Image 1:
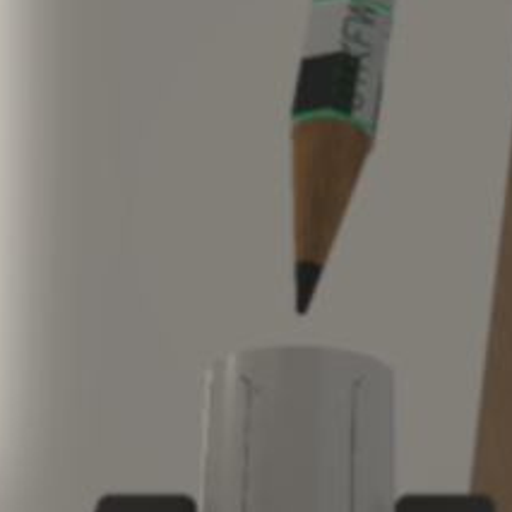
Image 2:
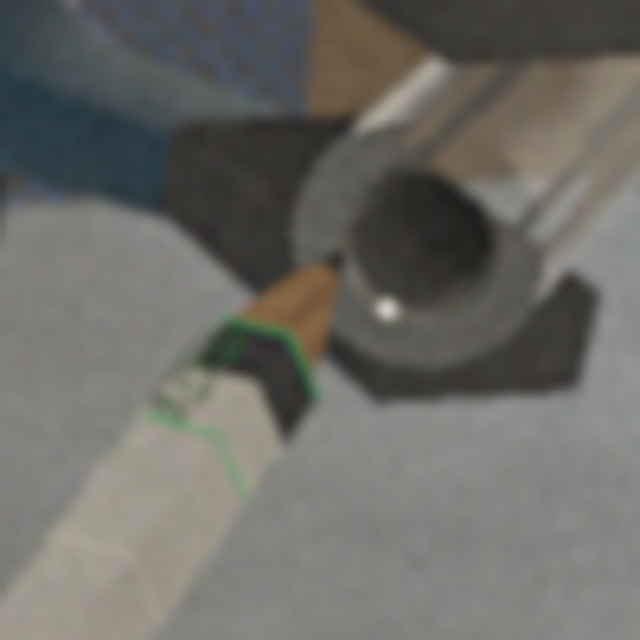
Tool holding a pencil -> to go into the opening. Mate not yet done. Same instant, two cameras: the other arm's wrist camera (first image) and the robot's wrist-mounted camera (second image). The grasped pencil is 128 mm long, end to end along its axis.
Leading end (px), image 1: [301, 312]
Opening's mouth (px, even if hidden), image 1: [301, 377]
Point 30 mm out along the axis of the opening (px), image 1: [309, 70]
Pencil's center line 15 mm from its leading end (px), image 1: [328, 156]
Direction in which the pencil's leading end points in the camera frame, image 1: [-0.13, 0.89, -0.43]
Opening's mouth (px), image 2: [417, 245]
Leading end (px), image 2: [340, 254]
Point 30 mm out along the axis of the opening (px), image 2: [257, 406]
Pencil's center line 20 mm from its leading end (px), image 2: [232, 403]
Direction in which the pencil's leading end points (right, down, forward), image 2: [0.47, -0.51, 0.72]
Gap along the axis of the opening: 4.5 mm
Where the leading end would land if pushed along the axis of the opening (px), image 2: [363, 232]
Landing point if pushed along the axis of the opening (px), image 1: [299, 363]

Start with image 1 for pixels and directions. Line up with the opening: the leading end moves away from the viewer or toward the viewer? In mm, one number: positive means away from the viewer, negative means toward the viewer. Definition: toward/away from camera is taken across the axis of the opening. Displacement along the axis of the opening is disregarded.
+3.4

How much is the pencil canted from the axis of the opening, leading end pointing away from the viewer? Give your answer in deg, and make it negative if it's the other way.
-1

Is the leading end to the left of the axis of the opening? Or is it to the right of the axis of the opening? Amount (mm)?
Left, 0.2 mm

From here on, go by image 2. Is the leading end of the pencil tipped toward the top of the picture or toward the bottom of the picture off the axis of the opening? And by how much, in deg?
Up, 8°
